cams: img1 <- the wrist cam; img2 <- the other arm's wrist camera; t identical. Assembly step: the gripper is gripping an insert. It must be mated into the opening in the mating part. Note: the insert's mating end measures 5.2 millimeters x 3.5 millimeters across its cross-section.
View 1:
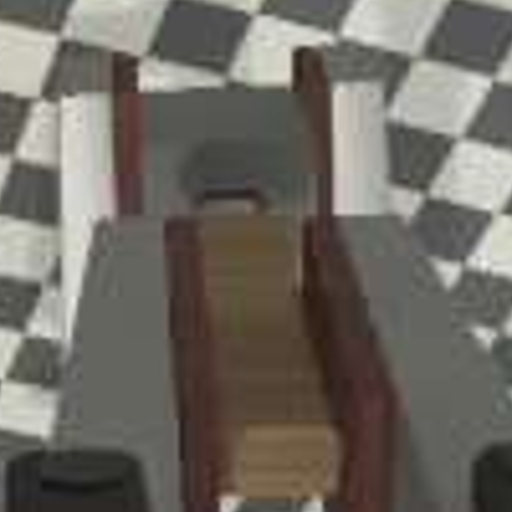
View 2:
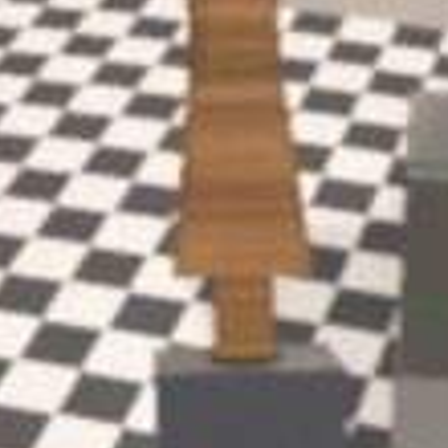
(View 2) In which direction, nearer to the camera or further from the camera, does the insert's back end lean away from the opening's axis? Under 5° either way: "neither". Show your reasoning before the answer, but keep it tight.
If it were straight, the insert would be seen about 81° from end-on
It's seen about 83° from end-on
Its back end leans 83 - 81 = 2° further from the camera, so its tip points nearer to the camera
So: neither

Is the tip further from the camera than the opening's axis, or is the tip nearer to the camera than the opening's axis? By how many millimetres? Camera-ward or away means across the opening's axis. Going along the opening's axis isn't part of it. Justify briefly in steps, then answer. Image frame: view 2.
View 2: tip at x=244, y=355, opening at x=245, y=357
View 1: tip at x=230, y=218, opening at x=230, y=216
Let g be the gap along the axis, d the offset away from view 2's camera, and s the offset to the right in view 2
s ≈ 0.0 mm
In view 2 it looks 0.2 mm out along the axis: 0.99 g + 0.16 d = 0.2
In view 1 it looks 0.2 mm out along the axis: 0.27 g - 0.94 d + 0.19 s = 0.2
Solving: g = 0.2 mm, d = -0.1 mm
So: 0.1 mm nearer
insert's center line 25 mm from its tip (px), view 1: x=245, y=294
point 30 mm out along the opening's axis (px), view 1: x=250, y=322
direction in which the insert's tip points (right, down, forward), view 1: [0.06, -0.33, 0.94]
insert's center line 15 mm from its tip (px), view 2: x=239, y=180
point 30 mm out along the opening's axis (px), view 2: x=233, y=5
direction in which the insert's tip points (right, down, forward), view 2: [0.05, 0.96, 0.28]
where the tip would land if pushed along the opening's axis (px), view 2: x=244, y=358
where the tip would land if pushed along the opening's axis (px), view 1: x=230, y=218
